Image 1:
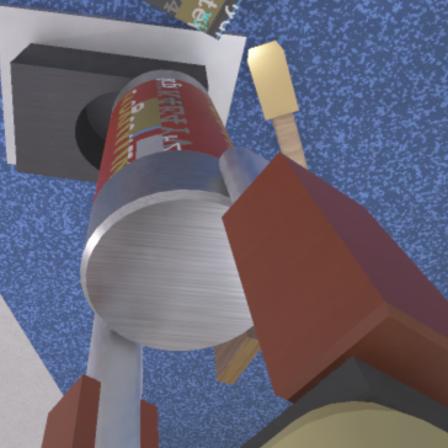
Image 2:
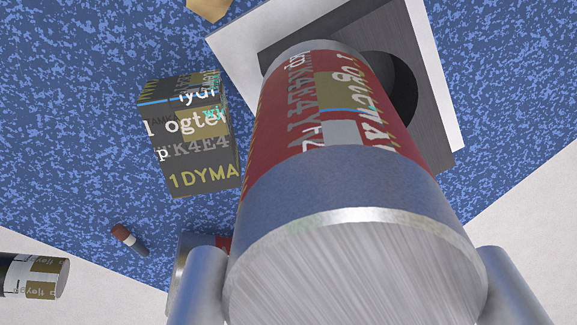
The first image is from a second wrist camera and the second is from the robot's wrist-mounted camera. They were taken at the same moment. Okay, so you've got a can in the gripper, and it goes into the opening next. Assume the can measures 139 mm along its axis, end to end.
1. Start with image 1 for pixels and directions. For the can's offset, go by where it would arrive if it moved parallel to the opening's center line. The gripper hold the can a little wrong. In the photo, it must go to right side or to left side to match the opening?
Left side
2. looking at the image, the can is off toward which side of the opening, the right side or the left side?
the right side
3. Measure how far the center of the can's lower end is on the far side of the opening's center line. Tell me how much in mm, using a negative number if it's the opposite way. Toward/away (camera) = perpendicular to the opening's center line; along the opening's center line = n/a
-22
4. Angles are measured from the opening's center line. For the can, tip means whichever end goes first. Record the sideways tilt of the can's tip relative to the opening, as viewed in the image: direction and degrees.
Left, 4°
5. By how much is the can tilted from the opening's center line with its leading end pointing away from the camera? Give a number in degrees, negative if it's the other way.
7
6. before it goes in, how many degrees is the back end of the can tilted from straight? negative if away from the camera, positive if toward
+7°
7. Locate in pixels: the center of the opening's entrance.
(124, 137)
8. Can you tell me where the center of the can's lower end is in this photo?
(163, 119)
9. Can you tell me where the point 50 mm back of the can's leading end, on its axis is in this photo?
(167, 154)
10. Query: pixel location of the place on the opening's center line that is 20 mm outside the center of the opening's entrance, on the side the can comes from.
(121, 153)
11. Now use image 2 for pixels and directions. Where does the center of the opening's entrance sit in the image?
(363, 107)
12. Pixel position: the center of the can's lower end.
(318, 97)
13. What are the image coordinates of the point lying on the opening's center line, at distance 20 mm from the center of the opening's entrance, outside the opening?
(374, 121)
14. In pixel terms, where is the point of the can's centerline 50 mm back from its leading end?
(325, 140)
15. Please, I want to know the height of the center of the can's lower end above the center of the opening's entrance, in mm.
7 mm
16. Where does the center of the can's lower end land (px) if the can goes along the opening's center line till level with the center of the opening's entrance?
(316, 92)
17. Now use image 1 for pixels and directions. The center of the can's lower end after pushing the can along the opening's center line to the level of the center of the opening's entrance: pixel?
(163, 114)
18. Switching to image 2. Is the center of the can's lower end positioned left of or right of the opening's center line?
left
